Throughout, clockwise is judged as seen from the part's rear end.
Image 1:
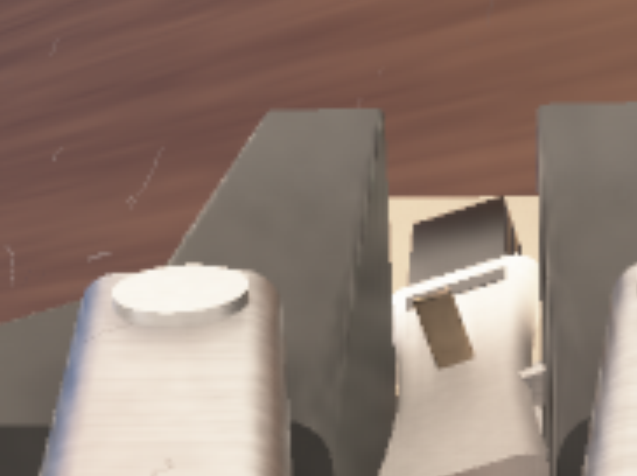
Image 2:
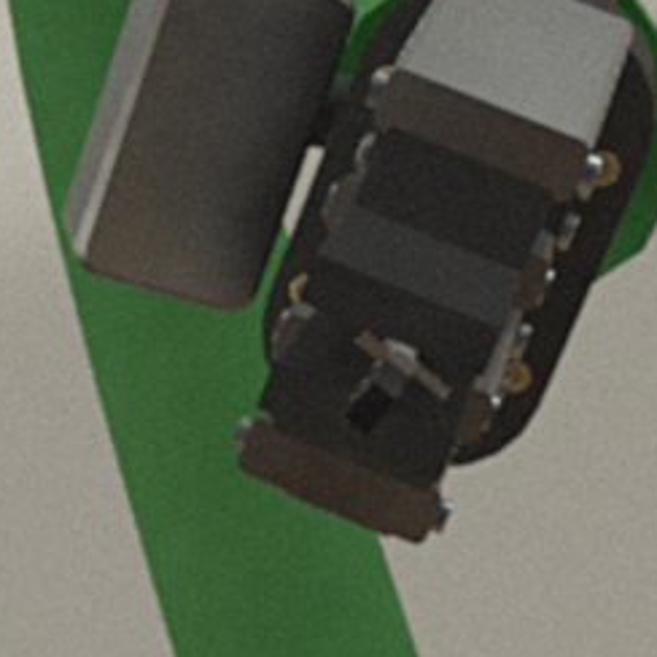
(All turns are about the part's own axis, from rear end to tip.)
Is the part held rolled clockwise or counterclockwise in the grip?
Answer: Counterclockwise
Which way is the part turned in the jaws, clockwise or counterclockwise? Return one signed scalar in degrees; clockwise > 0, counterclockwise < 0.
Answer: -17
